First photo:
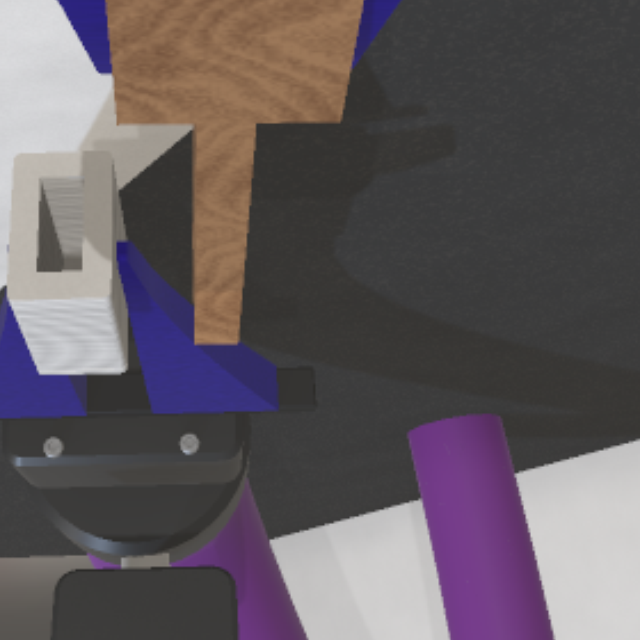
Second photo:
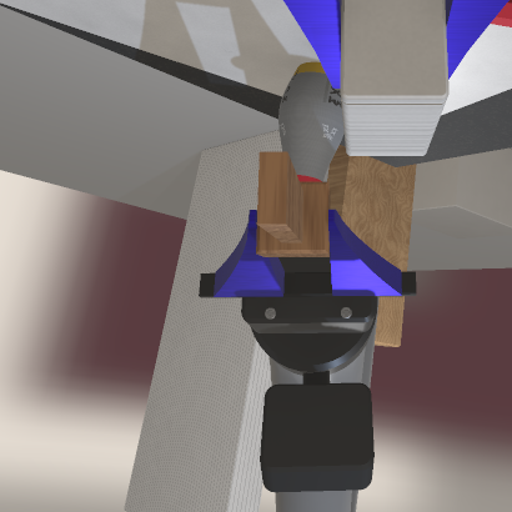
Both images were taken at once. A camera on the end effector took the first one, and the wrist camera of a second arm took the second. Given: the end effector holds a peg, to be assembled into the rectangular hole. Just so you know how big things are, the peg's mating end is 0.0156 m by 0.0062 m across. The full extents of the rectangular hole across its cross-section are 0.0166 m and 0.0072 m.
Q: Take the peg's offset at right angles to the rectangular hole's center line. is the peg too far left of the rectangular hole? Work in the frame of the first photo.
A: no
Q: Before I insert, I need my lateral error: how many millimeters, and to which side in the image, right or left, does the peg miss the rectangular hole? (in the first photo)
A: 21.4 mm, right
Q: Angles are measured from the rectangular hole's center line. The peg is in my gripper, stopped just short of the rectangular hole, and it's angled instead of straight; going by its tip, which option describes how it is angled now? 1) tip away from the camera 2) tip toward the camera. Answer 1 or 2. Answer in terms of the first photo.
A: 2
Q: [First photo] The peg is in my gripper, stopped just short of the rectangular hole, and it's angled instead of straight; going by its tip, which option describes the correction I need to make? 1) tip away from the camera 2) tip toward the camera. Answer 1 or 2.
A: 1
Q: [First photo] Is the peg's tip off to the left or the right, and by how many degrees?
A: The left, 2°
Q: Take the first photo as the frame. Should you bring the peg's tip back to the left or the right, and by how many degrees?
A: The right, 2°
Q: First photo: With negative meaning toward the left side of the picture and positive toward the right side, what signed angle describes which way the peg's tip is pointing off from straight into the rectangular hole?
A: -2°
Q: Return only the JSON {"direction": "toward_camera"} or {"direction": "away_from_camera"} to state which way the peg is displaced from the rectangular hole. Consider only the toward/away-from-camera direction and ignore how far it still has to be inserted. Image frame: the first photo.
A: {"direction": "toward_camera"}
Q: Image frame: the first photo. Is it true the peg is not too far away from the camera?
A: Yes
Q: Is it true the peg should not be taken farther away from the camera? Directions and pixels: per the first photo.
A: No
